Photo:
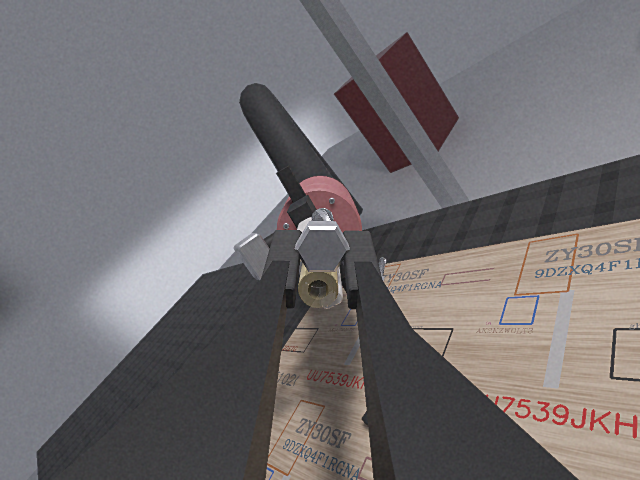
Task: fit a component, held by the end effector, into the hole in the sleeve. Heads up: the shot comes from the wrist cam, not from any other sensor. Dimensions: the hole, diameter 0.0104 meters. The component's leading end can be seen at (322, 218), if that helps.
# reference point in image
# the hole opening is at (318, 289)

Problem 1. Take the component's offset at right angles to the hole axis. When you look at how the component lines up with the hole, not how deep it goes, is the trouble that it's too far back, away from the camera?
No
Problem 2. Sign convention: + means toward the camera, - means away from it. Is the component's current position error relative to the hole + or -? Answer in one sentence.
The error is +.
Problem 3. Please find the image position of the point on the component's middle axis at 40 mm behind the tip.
(322, 242)
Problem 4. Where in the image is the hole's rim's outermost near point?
(318, 280)
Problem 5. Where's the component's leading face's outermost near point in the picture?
(322, 208)
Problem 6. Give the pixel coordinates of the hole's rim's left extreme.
(307, 289)
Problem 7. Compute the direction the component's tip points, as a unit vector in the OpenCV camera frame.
[0.01, -0.26, 0.97]
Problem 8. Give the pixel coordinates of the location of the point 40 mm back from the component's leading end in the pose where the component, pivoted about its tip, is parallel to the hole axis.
(322, 242)
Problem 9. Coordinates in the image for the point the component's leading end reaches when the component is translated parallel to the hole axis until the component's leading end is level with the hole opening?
(322, 214)
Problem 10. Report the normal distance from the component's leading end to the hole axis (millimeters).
38 mm
